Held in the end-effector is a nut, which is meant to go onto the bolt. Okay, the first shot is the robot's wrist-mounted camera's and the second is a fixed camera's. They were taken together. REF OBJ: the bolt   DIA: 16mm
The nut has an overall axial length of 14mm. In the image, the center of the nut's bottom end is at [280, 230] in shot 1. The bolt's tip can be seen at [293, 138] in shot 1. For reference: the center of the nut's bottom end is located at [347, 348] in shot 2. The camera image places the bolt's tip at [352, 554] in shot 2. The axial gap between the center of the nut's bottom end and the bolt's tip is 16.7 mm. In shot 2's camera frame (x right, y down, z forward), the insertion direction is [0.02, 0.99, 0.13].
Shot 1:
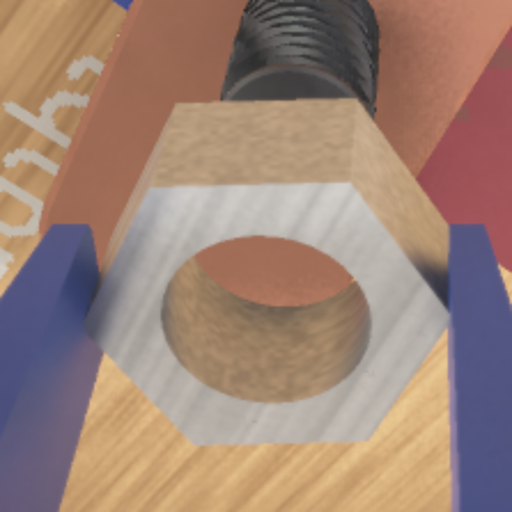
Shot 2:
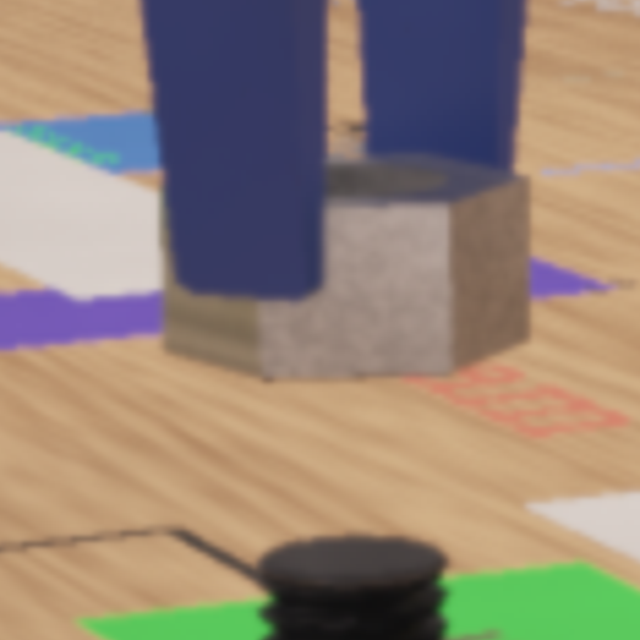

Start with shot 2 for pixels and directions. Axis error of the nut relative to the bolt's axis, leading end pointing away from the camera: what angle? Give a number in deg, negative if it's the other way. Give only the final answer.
0
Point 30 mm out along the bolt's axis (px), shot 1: [264, 322]
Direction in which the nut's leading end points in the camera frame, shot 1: [0.00, -0.59, 0.81]
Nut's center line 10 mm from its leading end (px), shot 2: [345, 225]
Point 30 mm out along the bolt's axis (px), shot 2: [344, 185]
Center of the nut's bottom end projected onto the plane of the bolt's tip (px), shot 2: [351, 553]
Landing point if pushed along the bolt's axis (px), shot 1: [294, 137]
